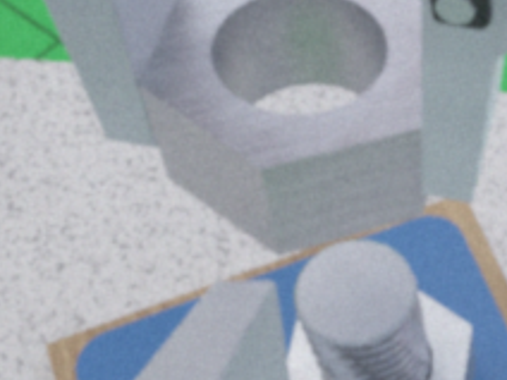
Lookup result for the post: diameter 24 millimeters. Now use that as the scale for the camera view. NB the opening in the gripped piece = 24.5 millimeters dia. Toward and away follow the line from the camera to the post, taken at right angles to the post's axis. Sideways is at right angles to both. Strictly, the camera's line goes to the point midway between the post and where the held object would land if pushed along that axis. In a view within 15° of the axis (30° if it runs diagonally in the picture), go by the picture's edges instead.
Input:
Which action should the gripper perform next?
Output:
Swing the gripped piece's back end 6° to the left and 3° toward the viewer, pivoting on its lower end. Shift the gripped piece 0.1 cm to the left and 0.1 cm toward the viewer. Then push it straight on.
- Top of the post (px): (354,289)
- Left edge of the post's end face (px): (298,306)
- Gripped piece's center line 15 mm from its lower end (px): (304,75)
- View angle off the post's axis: 29°
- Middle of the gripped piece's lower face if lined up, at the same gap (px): (310,149)
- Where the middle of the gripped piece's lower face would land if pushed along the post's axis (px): (356,284)
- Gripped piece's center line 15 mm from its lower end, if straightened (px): (294,82)
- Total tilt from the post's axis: 7°
